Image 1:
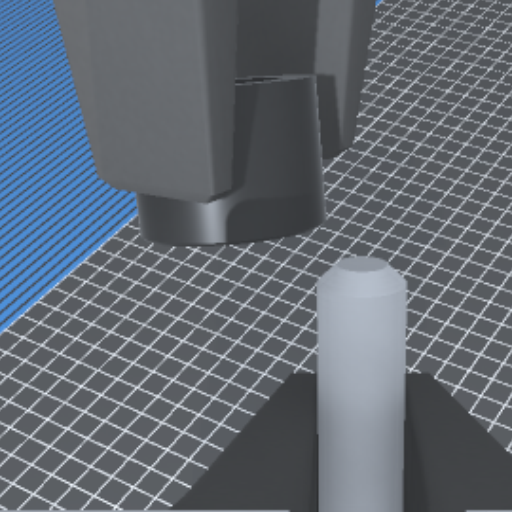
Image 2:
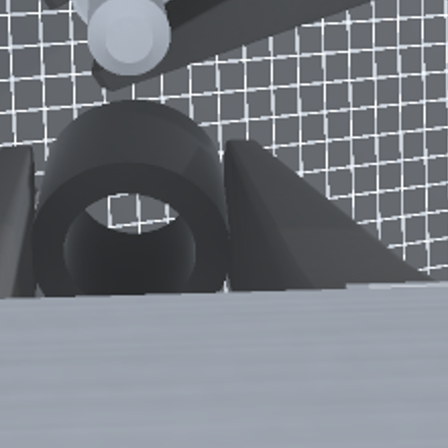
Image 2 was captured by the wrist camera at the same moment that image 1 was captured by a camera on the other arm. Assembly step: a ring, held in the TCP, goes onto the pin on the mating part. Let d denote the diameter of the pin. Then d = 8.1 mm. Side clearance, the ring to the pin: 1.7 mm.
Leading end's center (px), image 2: (133, 181)
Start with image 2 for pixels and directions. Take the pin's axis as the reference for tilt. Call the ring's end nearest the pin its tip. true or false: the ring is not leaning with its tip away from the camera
true
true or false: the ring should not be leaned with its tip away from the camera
false
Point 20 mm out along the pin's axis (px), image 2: (135, 99)
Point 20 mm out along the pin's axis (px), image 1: (363, 35)
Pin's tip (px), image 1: (362, 263)
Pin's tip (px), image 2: (129, 39)
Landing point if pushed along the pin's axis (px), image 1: (234, 241)
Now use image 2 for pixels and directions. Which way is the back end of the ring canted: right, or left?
It's canted left.
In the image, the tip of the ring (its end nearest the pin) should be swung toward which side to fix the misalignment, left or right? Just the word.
left
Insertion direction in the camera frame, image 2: [-0.02, -0.24, 0.97]
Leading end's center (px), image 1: (234, 228)
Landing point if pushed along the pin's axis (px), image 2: (133, 176)
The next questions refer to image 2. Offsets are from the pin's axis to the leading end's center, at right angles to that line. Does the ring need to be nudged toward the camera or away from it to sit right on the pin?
Toward it
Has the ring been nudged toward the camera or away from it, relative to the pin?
Away from it
